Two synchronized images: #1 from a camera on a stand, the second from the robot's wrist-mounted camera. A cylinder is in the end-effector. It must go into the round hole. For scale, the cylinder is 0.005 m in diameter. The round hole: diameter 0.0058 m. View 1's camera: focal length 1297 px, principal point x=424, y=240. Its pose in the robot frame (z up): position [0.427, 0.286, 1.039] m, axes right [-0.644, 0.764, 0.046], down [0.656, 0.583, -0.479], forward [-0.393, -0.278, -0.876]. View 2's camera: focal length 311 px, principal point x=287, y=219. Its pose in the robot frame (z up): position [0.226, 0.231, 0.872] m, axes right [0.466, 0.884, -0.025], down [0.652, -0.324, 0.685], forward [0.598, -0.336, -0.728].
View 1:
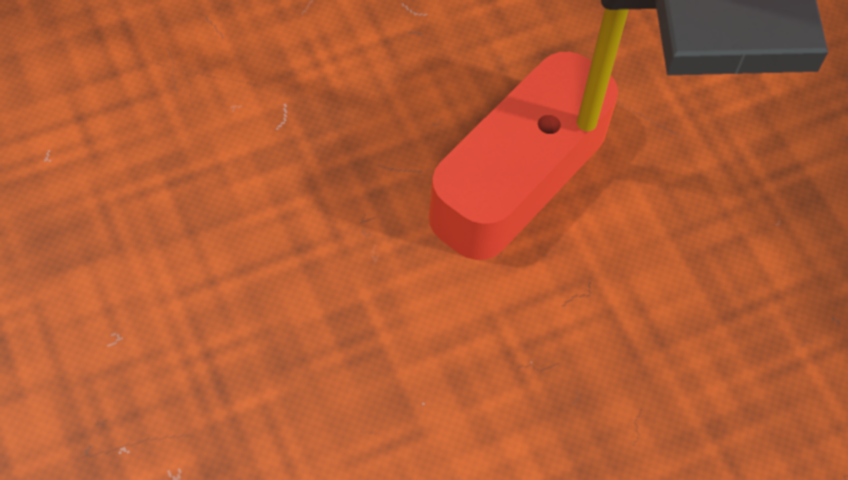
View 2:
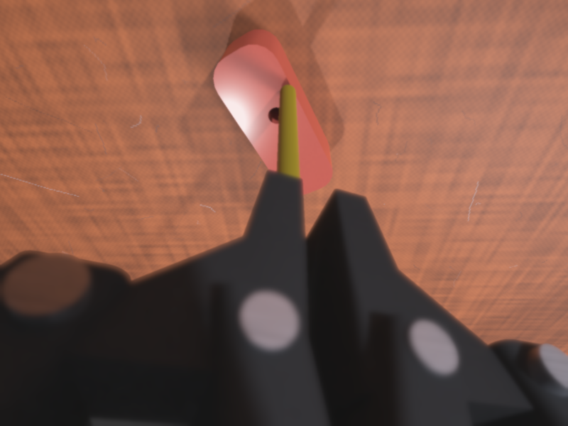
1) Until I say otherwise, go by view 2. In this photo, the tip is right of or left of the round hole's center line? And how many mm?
2.9 mm right

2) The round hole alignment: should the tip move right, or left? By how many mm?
2.9 mm left

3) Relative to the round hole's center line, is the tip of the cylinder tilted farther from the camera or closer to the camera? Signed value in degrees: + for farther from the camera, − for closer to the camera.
-1.6

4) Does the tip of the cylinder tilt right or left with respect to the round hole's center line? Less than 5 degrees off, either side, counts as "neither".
neither

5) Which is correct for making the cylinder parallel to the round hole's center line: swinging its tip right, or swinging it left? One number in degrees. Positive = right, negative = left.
1.6

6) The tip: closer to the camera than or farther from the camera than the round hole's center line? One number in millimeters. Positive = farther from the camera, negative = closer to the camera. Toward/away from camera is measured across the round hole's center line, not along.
-8.6
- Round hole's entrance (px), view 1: x=549, y=124
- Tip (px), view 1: x=586, y=122
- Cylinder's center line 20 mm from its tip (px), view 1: x=598, y=76
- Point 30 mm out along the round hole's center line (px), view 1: x=566, y=50
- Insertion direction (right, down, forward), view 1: [-0.05, 0.48, 0.88]
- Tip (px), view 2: x=287, y=92
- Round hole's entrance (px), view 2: x=276, y=115
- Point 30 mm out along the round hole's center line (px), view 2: x=271, y=166
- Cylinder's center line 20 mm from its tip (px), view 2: x=287, y=124
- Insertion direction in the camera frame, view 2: [0.03, -0.68, 0.73]
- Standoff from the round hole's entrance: 1.7 mm
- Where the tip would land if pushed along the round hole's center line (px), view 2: x=287, y=90
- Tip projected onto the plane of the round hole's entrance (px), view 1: x=585, y=126
